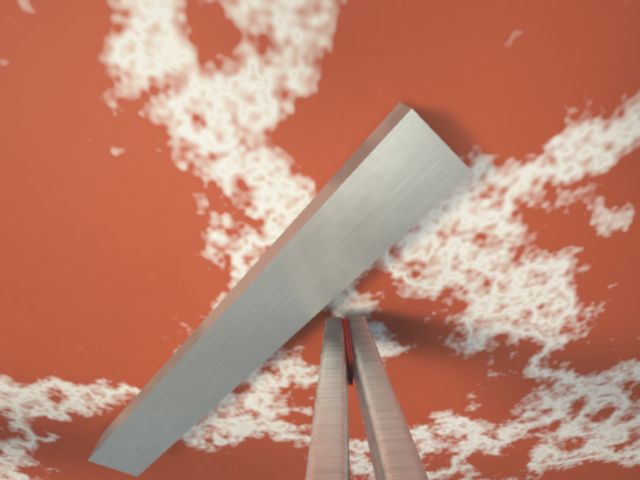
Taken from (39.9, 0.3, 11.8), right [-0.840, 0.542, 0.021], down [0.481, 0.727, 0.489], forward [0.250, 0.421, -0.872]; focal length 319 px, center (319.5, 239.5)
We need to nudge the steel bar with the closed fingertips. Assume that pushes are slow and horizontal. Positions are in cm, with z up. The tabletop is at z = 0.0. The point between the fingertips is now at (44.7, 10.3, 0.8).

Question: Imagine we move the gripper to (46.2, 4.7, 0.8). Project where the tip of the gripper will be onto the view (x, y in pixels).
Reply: (241, 261)

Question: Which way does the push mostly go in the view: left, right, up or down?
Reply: left

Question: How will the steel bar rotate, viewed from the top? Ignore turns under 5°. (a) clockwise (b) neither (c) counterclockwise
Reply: c
